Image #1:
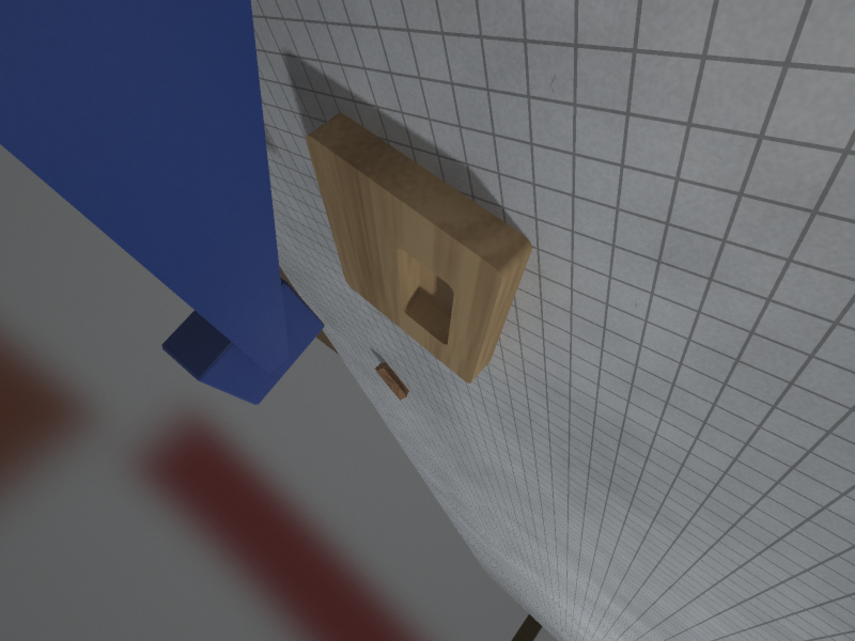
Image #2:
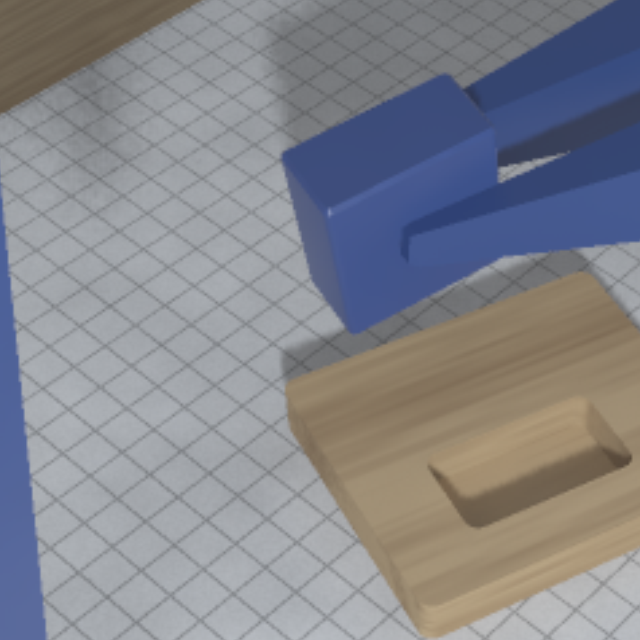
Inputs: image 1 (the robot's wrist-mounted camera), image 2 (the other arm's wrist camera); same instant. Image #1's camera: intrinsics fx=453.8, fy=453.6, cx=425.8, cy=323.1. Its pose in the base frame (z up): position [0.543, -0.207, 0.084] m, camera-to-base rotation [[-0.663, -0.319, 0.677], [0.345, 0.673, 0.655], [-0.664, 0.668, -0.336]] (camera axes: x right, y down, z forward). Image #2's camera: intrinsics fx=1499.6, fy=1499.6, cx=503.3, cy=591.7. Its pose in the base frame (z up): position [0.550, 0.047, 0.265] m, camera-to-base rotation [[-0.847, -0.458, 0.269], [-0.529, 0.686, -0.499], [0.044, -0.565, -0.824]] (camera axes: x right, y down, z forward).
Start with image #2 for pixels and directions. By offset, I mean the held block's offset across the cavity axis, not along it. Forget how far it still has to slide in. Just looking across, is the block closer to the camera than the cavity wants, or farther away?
farther away

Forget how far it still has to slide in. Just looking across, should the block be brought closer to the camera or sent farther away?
closer

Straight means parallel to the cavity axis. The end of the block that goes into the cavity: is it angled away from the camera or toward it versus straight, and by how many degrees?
Away from the camera, 8°

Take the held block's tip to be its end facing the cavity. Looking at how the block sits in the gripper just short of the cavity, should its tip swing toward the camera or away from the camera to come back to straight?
Its tip should swing 8° toward the camera.

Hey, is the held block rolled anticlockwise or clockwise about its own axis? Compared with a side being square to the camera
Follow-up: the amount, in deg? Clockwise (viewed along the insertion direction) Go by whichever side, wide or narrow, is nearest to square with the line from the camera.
Anticlockwise, 23 degrees

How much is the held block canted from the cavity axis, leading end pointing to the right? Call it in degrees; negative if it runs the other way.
5

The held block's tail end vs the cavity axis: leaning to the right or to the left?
Left

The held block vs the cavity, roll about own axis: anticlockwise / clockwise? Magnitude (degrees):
Anticlockwise, 2 degrees
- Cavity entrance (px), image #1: (424, 301)
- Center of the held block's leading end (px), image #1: (290, 292)
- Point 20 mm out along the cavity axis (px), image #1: (378, 346)
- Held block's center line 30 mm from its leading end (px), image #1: (225, 365)
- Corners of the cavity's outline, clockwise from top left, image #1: (396, 245), (454, 289), (447, 347), (401, 310)
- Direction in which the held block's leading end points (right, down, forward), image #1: [0.60, -0.77, 0.23]
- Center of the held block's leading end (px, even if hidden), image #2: (407, 268)
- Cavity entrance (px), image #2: (530, 460)
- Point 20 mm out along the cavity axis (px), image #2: (536, 392)
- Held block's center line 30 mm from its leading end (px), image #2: (391, 160)
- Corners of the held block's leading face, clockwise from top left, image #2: (314, 279), (459, 205), (501, 257), (354, 334)
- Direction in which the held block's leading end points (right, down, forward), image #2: [0.04, 0.45, 0.89]
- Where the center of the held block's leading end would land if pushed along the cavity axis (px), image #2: (408, 351)
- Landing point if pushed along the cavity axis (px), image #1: (342, 248)

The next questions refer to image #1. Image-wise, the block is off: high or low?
High

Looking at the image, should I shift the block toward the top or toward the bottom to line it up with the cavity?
Shift it toward the bottom of the image.

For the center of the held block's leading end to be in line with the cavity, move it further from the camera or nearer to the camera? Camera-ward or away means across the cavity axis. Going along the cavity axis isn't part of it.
Nearer

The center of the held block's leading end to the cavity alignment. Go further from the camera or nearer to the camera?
Nearer
